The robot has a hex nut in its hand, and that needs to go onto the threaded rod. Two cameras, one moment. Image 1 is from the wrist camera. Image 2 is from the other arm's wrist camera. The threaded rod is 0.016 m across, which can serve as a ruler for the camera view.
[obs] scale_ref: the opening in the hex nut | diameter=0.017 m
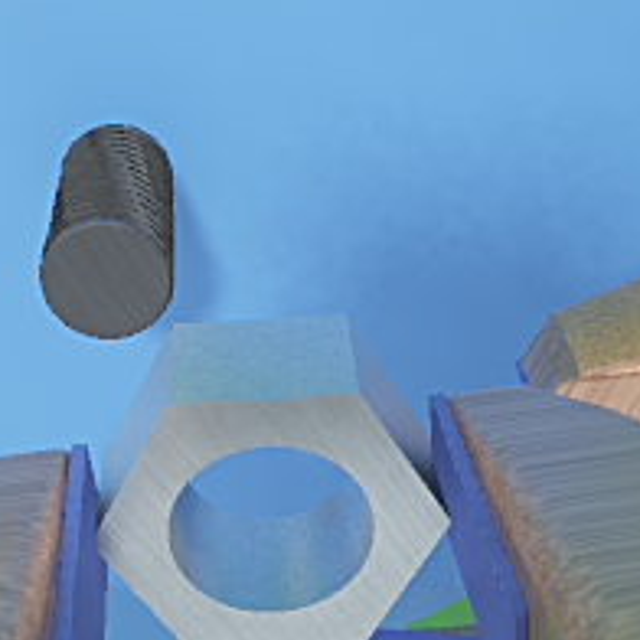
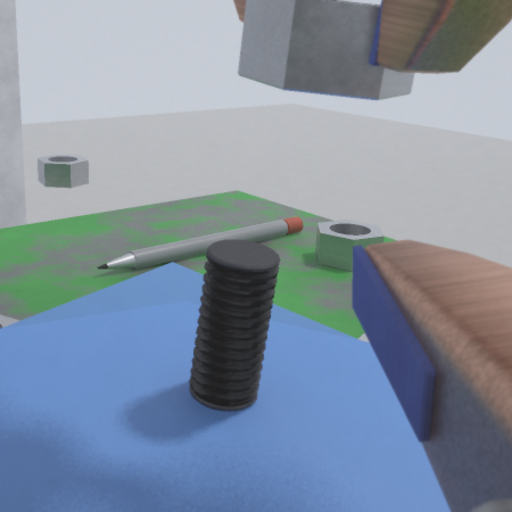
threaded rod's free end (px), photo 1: [106, 283]
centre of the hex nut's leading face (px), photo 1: [267, 443]
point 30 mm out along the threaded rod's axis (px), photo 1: [92, 417]
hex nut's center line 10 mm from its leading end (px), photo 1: [270, 507]
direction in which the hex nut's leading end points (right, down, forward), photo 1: [-0.05, -0.53, 0.85]
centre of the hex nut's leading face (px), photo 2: [323, 85]
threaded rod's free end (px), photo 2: [243, 252]
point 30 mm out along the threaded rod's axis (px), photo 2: [265, 108]
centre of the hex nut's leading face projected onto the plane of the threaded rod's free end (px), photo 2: [287, 285]
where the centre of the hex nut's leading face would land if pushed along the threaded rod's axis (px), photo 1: [246, 268]

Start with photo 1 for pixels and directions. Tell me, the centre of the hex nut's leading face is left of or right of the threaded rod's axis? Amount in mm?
right, 16 mm

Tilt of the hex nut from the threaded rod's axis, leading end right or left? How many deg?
right, 2°

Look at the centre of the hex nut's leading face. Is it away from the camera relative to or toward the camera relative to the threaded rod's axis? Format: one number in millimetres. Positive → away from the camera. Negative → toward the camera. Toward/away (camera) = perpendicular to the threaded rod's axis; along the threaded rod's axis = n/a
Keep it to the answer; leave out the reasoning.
-2

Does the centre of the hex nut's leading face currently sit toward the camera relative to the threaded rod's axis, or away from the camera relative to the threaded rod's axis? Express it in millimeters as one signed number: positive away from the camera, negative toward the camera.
-2
